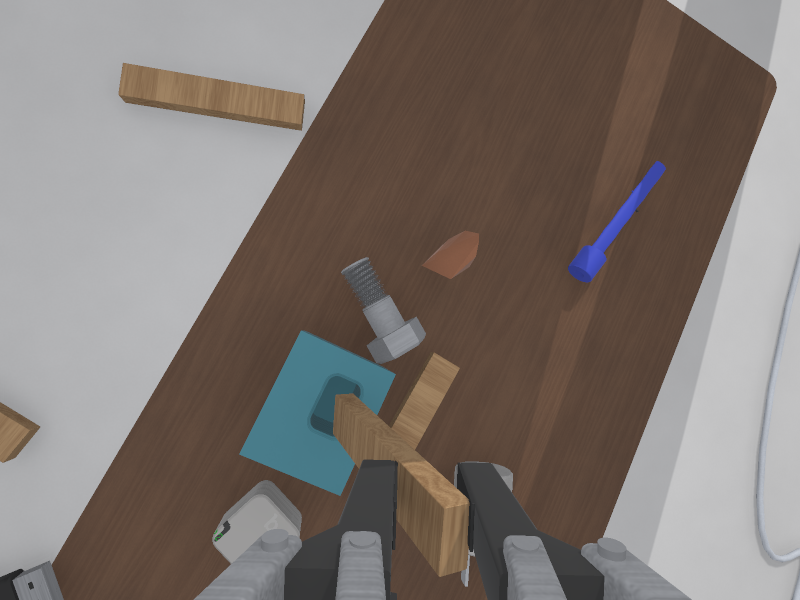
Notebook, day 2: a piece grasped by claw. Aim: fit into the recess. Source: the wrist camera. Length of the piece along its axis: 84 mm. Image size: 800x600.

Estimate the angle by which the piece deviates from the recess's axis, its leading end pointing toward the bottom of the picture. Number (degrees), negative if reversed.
-10

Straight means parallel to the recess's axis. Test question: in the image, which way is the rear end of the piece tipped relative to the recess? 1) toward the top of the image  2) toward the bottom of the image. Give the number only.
2

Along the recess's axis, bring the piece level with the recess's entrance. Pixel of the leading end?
(343, 412)

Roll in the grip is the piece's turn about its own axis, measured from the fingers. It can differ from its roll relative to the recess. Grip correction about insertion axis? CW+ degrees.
-3°

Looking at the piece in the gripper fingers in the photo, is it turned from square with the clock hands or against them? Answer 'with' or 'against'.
with

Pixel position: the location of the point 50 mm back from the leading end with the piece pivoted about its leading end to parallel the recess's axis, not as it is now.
(350, 446)

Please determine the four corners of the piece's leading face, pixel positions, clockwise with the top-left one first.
(335, 394), (353, 393), (351, 432), (332, 434)

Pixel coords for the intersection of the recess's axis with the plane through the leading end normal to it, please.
(336, 407)

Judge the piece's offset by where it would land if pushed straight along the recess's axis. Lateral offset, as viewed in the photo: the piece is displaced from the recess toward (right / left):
Right

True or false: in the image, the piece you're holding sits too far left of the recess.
False

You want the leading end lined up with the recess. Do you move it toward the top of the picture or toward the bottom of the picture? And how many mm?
up, 2.4 mm

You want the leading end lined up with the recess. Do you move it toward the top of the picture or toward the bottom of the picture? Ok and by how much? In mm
up, 2.4 mm

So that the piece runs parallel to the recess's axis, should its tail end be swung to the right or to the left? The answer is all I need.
left

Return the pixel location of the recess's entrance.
(335, 406)

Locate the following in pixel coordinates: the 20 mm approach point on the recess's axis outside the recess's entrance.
(337, 416)

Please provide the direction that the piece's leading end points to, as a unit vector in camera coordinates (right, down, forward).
[-0.44, -0.10, 0.89]

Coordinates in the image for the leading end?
(343, 413)

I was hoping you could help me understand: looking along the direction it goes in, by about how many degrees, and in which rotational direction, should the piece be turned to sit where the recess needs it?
24° clockwise

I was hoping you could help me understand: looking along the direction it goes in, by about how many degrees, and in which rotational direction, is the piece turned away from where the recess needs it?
24° counterclockwise
